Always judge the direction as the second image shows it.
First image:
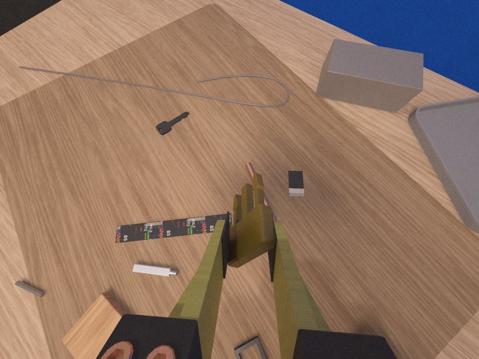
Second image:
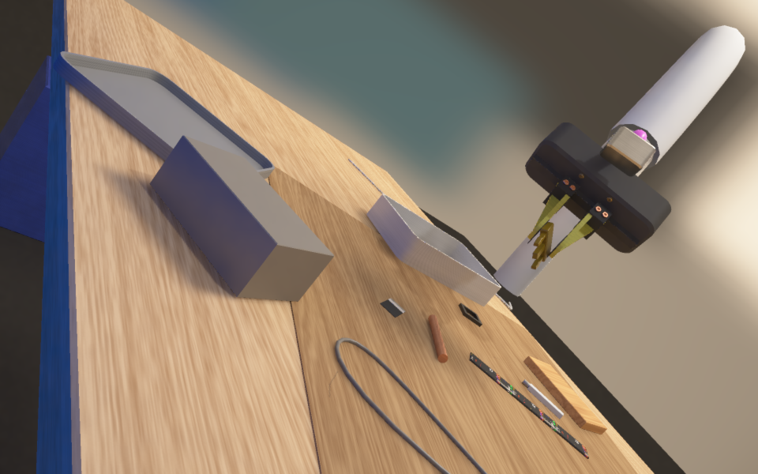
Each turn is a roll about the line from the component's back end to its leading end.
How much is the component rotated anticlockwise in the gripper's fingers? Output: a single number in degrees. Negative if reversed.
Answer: +32
